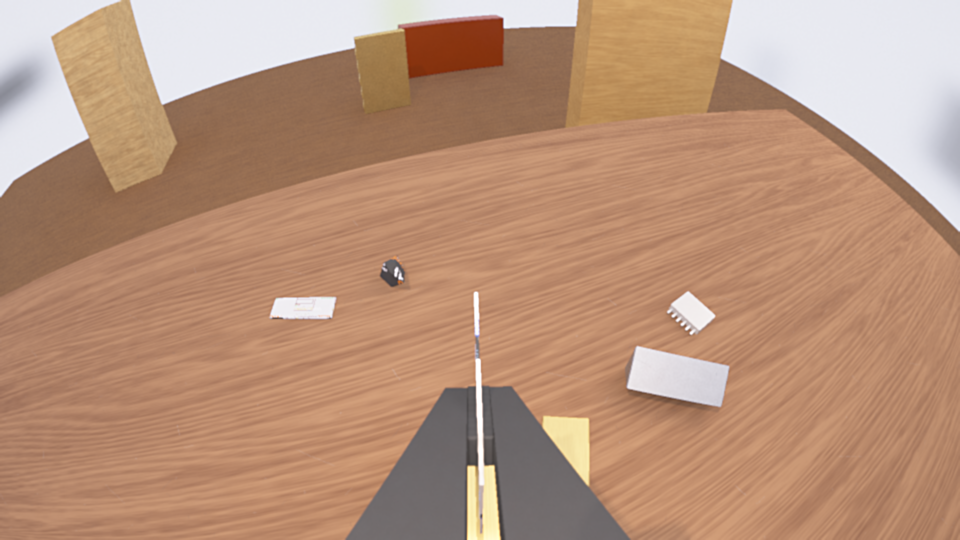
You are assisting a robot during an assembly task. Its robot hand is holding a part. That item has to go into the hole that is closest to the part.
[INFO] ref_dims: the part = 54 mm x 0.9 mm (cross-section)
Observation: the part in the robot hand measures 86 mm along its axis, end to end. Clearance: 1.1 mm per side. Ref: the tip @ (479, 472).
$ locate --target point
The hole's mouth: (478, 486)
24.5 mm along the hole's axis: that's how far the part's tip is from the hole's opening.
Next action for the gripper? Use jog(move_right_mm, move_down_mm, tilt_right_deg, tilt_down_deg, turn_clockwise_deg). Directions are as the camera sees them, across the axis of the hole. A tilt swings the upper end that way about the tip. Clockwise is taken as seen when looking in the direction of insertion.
jog(-0.4, 0.2, 0, 0, 0)
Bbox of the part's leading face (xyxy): [477, 418, 482, 530]
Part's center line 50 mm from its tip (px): (479, 430)
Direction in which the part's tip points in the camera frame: [0.01, 0.70, 0.72]
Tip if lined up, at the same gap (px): (478, 472)
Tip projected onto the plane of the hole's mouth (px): (479, 485)
